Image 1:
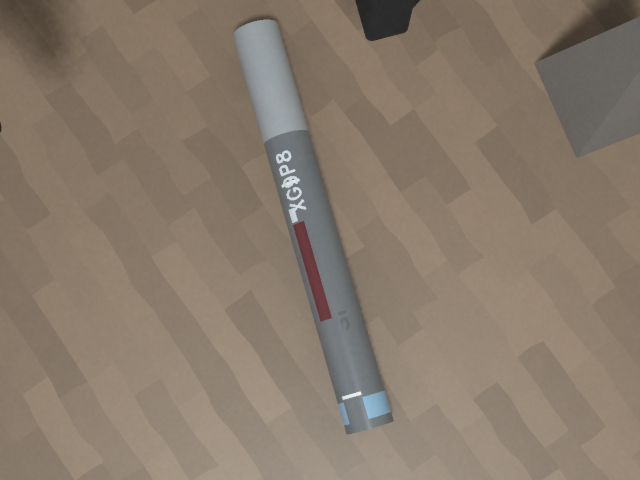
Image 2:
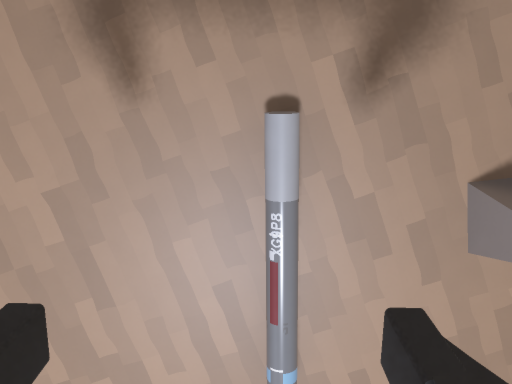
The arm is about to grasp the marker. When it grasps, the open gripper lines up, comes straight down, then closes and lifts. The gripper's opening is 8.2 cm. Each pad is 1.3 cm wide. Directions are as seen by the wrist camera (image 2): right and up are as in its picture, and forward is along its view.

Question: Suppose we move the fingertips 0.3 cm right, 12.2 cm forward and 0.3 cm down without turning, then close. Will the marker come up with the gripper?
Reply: Yes

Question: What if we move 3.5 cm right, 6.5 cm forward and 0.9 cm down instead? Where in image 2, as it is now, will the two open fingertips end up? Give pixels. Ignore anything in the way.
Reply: (213, 307) and (429, 309)

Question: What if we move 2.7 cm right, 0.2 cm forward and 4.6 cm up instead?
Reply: (158, 148) and (487, 151)
